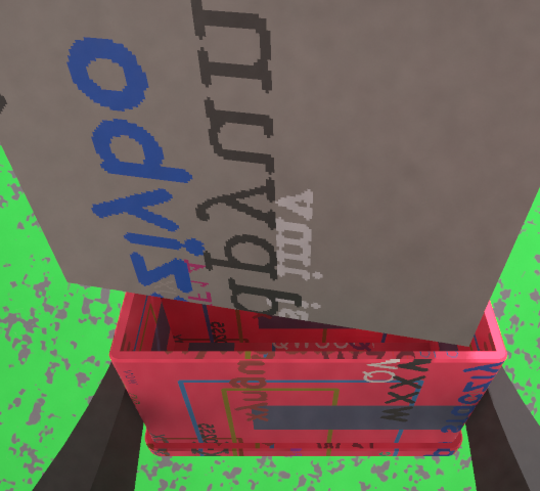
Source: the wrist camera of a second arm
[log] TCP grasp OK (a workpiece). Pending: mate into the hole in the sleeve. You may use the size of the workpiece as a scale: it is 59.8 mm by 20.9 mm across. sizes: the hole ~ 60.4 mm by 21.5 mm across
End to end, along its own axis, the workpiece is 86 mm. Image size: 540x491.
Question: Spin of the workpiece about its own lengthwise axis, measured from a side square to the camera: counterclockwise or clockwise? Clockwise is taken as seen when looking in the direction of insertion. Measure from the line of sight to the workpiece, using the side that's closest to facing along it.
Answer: Clockwise

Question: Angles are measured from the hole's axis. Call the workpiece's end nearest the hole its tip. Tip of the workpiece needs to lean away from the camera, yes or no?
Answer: Yes

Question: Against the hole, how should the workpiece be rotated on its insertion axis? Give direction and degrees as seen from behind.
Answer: Anticlockwise 11.3°

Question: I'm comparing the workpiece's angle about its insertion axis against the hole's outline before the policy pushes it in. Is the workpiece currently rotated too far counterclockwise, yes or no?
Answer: No.
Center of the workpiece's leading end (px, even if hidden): [272, 263]
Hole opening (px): [306, 296]
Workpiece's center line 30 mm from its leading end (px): [265, 89]
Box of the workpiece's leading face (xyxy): [71, 200, 466, 345]
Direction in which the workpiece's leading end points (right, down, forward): [0.00, 0.70, 0.71]
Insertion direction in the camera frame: [0.00, 0.67, 0.74]
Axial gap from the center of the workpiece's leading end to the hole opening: 9.4 mm
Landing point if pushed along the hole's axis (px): [273, 298]
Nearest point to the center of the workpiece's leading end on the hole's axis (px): [308, 261]
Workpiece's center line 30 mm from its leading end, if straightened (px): [265, 95]
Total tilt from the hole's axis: 2.8°
